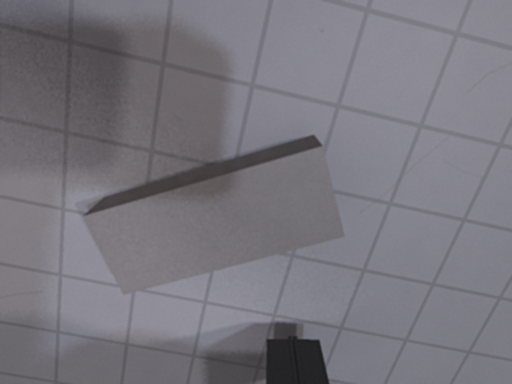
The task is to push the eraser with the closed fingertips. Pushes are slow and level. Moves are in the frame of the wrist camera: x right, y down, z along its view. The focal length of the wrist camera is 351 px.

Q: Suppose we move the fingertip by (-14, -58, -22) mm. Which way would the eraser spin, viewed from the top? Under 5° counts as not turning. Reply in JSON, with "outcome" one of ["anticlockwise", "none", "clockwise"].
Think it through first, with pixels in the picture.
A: The push goes from (291, 362) to (233, 139).
In the picture, it goes mostly up.
The center of mass is at (217, 215).
The push's line passes right of the center of mass.
Pushing up, right of the center of mass, turns it counterclockwise.
Answer: {"outcome": "anticlockwise"}

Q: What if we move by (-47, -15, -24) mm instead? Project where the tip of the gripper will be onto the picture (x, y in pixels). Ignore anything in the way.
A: (76, 347)
